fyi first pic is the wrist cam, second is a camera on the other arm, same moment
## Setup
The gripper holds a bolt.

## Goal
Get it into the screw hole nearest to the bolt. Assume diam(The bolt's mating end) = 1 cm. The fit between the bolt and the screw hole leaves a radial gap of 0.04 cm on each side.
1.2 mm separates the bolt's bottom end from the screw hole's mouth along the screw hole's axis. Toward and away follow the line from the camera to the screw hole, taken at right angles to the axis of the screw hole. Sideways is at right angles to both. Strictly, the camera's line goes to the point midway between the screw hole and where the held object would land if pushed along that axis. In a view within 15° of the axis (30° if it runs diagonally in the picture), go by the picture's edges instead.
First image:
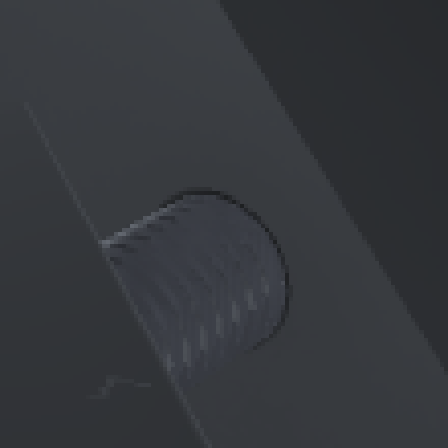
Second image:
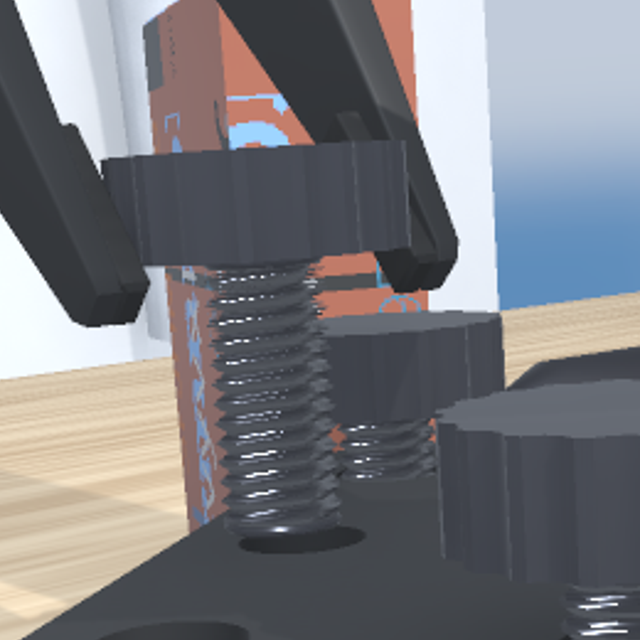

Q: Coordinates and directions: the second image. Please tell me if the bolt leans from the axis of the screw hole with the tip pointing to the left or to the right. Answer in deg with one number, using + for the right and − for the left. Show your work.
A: Tip at (283, 525)
30 mm back along its center line: (254, 153)
If it were straight, that would be at (254, 153)
The difference has a component of 0.0 px to the right
At about 12.74 px/mm, that's 0.0 / 12.74 = 0.0 mm
Its rear end leans asin(0.0 / 30) = 0° that way
=> 0
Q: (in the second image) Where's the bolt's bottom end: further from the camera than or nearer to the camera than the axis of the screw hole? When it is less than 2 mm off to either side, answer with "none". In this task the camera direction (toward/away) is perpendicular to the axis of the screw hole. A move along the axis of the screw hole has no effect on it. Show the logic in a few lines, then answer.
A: The second image: tip at (283, 525), screw hole at (302, 539)
The first image: tip at (220, 268), screw hole at (215, 271)
Let g be the gap along the axis, d the offset away from the second image's camera, and s the offset to the right in the second image
s ≈ -1.4 mm
In the second image it looks 1.2 mm out along the axis: 0.98 g + 0.21 d = 1.2
In the first image it looks 0.0 mm across the axis (down is positive): 0.96 d + 0.29 s = 0.0
Solving: g = 1.1 mm, d = 0.4 mm
=> none
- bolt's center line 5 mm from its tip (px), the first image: (171, 299)
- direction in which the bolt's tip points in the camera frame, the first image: [0.67, -0.35, 0.66]
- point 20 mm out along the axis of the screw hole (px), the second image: (283, 295)
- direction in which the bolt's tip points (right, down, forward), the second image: [0.06, 0.97, 0.23]
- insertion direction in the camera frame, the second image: [0.06, 0.97, 0.23]
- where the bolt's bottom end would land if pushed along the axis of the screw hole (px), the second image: (284, 539)
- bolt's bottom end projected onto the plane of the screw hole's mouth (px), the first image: (231, 262)
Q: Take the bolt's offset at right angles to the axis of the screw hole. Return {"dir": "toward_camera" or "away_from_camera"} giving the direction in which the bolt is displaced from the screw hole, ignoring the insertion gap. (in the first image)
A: {"dir": "toward_camera"}
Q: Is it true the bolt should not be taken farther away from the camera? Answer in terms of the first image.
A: No
